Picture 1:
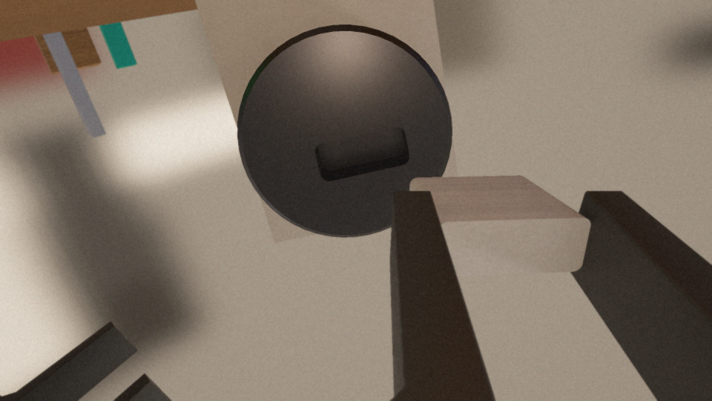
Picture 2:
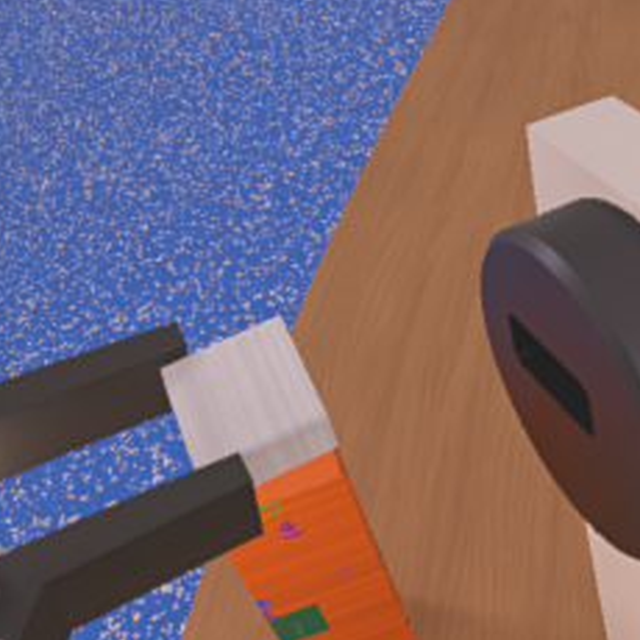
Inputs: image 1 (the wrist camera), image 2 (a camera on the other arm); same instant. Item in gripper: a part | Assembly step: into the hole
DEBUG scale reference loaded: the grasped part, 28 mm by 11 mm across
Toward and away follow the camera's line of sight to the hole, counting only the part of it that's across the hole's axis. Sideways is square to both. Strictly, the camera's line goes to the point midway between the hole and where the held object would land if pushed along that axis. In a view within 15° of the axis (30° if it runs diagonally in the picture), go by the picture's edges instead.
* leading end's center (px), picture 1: x=467, y=198
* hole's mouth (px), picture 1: x=362, y=154
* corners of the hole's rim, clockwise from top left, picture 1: x=312, y=145, x=403, y=125, x=410, y=163, x=322, y=182
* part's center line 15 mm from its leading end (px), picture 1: x=490, y=223
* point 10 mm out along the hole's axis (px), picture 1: x=363, y=163
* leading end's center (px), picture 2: x=307, y=379
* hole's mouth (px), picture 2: x=549, y=373
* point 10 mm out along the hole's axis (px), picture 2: x=503, y=396
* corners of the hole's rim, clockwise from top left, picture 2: x=506, y=308, x=588, y=390, x=595, y=443, x=516, y=358
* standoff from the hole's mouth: 40.1 mm
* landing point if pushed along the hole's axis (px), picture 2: x=489, y=294
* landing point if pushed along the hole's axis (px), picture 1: x=433, y=154
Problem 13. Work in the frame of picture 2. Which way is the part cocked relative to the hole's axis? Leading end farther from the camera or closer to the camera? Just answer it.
closer
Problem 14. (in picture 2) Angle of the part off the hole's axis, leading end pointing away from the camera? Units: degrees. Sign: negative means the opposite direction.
-2
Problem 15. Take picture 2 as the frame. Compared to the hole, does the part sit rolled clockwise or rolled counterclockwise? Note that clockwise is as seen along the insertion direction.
clockwise
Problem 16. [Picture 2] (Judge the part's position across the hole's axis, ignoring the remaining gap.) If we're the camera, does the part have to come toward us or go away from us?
toward us
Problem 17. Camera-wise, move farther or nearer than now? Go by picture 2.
Nearer
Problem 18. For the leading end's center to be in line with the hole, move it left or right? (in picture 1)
left
